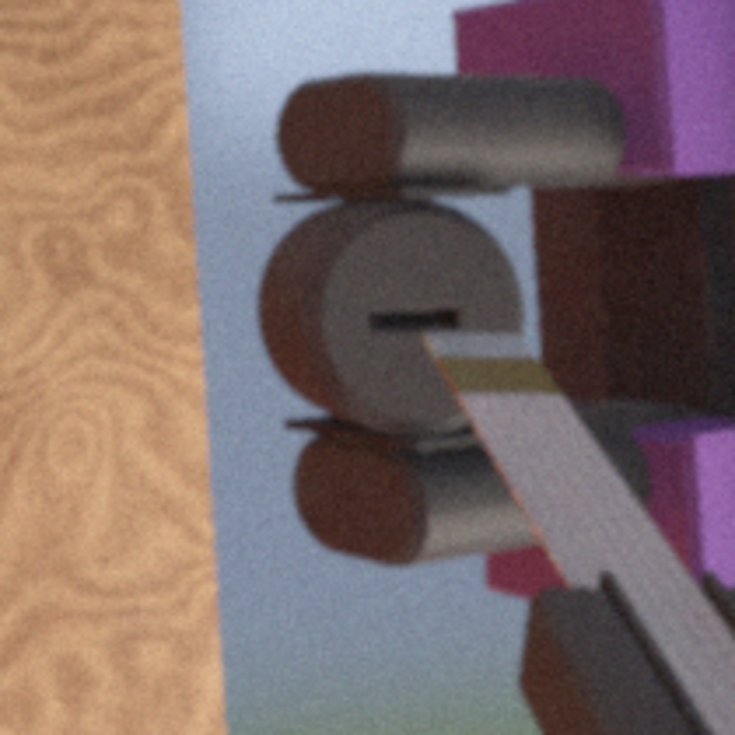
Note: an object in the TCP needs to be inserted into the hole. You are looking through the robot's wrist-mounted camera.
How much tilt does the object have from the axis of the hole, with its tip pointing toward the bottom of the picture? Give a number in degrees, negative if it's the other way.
-24.9
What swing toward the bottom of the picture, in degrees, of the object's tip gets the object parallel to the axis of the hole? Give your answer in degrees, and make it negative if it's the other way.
24.9
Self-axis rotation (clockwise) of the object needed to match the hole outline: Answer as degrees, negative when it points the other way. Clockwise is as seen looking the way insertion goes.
-1.1
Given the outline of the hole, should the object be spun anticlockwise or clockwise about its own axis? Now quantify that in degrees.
Anticlockwise, 1.1°
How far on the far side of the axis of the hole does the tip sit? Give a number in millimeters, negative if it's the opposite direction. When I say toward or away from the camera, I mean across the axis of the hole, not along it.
-4.4
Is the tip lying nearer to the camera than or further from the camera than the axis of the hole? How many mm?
Nearer, 4.4 mm
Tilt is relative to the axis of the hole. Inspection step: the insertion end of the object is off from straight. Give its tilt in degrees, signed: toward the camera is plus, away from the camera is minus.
-4.2°
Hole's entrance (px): [414, 319]
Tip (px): [471, 337]
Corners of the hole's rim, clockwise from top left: [368, 311], [458, 308], [459, 327], [370, 330]
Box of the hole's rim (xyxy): [368, 308, 459, 330]
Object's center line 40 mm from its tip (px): [668, 643]
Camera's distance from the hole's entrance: 16.1 cm
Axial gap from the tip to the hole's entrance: 22.2 mm
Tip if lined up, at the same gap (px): [520, 334]
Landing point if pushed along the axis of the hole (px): [372, 322]
